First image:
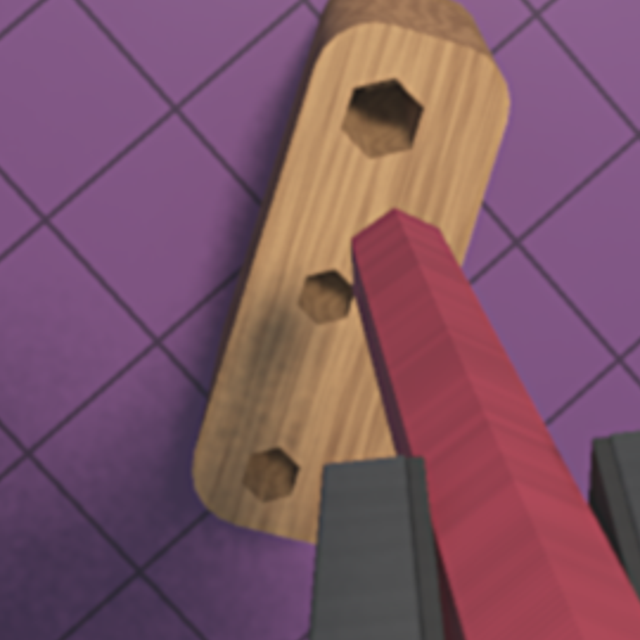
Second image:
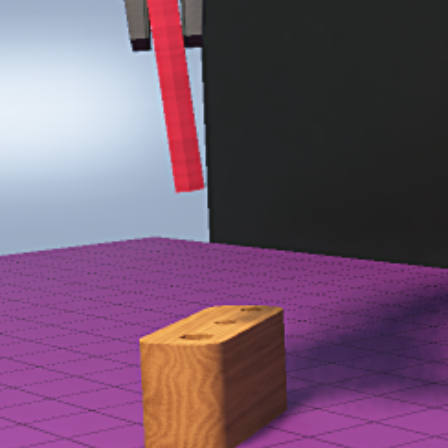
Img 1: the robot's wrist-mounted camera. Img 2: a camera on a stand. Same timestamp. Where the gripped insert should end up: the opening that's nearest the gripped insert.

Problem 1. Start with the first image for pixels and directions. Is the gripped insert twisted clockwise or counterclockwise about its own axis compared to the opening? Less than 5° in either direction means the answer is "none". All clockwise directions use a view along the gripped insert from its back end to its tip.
counterclockwise
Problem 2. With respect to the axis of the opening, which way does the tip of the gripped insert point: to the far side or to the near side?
far side
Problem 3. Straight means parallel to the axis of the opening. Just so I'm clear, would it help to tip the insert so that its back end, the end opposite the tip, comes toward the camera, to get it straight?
No
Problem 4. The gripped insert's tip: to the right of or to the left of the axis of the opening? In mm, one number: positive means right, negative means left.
0.1
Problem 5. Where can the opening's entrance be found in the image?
[382, 118]
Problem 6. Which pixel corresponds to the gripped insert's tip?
[396, 259]
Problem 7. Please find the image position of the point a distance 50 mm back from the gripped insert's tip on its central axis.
[473, 456]
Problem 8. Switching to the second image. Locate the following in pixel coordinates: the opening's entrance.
[196, 336]
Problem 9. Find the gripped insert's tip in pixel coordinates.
[190, 189]
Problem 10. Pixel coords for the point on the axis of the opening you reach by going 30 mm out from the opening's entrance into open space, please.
[193, 264]
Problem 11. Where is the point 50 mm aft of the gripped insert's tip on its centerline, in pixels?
[172, 67]
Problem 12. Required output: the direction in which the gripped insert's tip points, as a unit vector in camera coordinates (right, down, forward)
[0.14, 0.98, 0.15]
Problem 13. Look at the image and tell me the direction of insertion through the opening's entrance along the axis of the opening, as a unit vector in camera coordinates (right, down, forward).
[0.04, 1.00, 0.09]
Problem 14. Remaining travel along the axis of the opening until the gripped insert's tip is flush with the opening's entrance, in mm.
60.9 mm
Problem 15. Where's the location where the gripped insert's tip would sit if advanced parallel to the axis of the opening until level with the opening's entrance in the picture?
[196, 336]
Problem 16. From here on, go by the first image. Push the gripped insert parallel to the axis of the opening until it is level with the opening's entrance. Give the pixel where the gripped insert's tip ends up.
[382, 117]
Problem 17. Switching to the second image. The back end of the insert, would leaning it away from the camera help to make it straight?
Yes
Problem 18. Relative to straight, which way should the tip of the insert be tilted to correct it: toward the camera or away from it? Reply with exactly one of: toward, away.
toward
